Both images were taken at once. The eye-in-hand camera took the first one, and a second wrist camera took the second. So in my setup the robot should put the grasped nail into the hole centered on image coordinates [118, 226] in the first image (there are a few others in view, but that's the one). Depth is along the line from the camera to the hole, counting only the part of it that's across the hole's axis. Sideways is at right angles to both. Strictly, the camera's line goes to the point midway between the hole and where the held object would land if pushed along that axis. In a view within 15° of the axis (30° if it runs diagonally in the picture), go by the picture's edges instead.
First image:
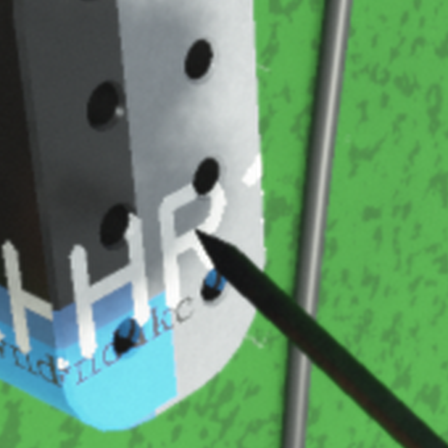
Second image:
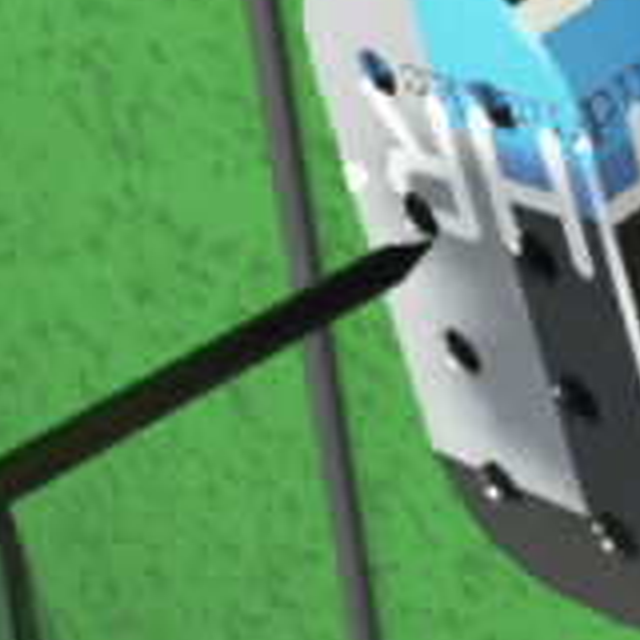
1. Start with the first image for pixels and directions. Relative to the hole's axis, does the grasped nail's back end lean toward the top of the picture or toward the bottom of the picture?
down

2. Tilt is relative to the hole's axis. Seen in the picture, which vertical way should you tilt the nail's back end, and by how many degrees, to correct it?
Up, 16°

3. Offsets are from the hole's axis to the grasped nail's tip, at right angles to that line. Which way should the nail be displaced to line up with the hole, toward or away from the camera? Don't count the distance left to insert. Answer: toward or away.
toward

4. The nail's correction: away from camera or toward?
Toward the camera.
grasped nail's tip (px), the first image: [196, 230]
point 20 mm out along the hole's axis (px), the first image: [283, 300]
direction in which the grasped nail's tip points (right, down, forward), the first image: [-0.68, -0.62, 0.39]
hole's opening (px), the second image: [533, 257]
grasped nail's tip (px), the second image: [430, 242]
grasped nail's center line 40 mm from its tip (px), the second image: [38, 461]
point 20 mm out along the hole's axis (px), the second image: [326, 404]
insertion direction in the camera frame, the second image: [0.79, -0.45, 0.40]
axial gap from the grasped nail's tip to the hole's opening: 3.8 mm
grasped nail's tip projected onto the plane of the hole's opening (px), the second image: [468, 216]
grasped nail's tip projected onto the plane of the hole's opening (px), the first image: [166, 217]

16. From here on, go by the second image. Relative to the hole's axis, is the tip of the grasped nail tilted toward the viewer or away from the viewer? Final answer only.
away

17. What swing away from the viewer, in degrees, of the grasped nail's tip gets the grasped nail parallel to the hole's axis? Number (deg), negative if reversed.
-16

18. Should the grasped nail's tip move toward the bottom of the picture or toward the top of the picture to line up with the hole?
down
